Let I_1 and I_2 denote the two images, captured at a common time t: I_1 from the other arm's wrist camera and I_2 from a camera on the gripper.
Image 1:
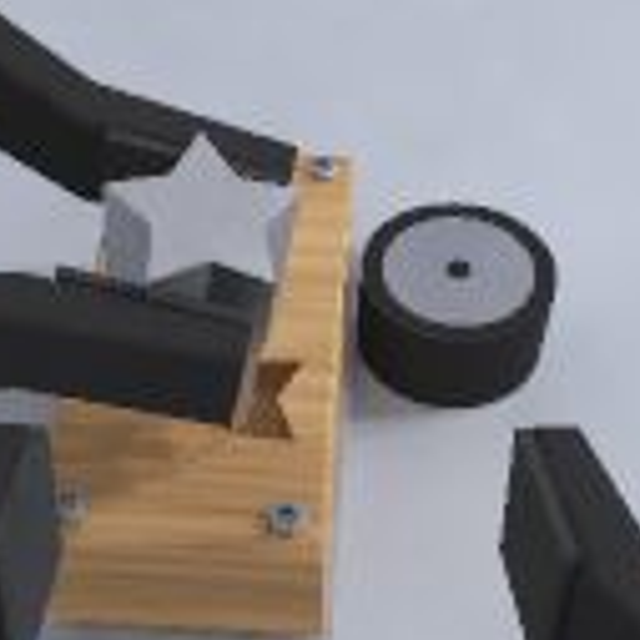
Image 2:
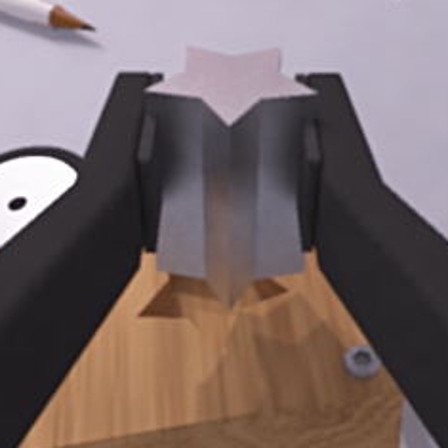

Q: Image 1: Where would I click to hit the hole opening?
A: [226, 395]
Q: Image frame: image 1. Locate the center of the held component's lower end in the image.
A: [189, 364]
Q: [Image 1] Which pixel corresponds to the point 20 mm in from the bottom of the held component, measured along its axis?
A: [199, 281]
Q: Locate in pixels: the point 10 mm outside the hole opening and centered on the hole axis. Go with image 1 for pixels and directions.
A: [222, 352]
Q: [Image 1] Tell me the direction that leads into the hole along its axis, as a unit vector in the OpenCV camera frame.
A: [-0.01, 0.56, 0.83]
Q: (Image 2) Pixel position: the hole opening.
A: [211, 283]
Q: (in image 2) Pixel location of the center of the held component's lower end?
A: [231, 255]
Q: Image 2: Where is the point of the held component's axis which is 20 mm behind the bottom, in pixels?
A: [231, 156]
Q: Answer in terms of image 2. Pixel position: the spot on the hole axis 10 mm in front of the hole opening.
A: [203, 249]
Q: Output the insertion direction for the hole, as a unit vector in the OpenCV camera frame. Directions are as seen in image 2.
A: [0.09, 0.72, 0.69]
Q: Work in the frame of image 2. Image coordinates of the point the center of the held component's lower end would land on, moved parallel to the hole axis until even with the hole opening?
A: [239, 297]
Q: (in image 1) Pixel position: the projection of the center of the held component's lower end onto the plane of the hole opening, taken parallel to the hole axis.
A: [197, 417]
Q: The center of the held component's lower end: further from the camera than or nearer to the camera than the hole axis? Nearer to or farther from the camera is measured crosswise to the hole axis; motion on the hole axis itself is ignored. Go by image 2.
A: nearer
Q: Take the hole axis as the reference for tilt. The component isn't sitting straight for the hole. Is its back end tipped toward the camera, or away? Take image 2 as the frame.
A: Away
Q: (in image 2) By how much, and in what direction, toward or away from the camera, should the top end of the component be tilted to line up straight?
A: 10° toward the camera
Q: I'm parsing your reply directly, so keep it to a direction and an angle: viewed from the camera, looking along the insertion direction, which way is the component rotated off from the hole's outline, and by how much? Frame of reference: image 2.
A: clockwise 7°
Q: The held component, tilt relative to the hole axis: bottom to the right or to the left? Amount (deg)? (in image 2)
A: 9° left
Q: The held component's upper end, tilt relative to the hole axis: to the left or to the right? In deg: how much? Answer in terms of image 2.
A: 9° right
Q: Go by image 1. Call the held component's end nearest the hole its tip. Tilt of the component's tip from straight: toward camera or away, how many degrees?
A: Away, 10°
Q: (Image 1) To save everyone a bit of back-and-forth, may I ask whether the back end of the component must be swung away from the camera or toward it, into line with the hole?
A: Away
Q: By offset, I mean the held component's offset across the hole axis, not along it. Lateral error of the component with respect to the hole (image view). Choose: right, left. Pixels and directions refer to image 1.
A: Left
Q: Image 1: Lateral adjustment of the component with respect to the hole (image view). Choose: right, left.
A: Right
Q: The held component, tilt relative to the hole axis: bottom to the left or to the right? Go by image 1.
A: left
